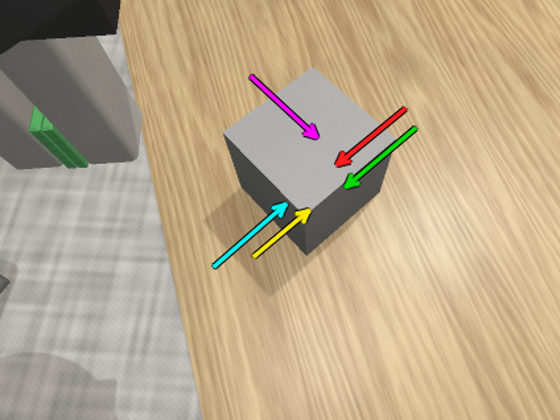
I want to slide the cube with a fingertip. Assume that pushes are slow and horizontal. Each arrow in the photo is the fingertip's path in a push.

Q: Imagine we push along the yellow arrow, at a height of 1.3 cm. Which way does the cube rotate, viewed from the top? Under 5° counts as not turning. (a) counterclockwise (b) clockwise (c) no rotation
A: a
